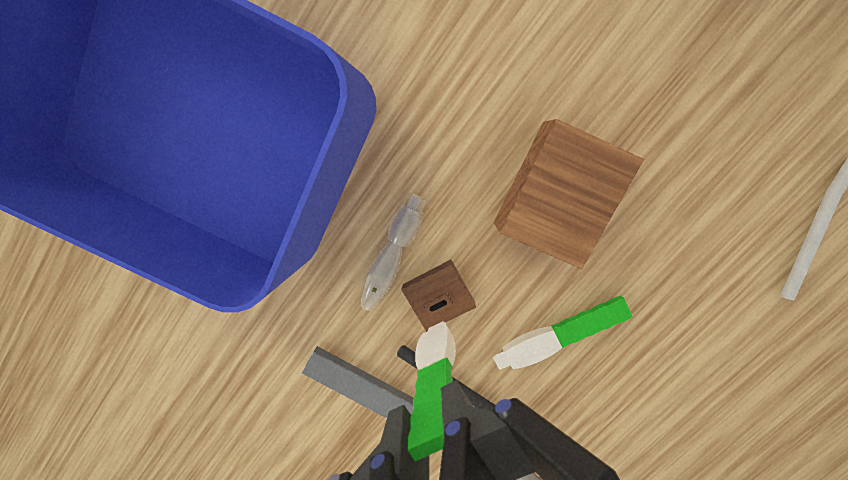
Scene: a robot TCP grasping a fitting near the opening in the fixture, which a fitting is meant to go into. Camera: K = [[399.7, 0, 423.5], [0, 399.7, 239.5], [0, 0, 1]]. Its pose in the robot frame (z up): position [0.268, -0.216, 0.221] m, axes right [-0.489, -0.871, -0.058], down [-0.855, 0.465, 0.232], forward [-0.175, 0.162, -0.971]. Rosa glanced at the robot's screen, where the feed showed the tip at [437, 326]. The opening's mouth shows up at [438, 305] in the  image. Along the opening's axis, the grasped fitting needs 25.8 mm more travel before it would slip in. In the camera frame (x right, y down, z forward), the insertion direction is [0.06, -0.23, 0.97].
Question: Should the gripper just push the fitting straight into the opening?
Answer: Yes. It's lined up and straight, so push it straight in.
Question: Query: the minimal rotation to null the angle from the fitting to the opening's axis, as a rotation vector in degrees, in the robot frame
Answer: [0, 0, 0]
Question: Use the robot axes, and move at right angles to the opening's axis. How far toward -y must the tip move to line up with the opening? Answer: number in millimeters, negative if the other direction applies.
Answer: 0
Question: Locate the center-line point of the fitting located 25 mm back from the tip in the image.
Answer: [435, 352]
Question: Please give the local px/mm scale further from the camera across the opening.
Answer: 1.7
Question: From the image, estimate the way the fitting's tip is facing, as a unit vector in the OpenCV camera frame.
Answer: [0.06, -0.23, 0.97]
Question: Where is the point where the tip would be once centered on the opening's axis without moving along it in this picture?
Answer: [437, 326]
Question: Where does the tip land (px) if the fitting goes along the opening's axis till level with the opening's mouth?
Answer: [438, 305]
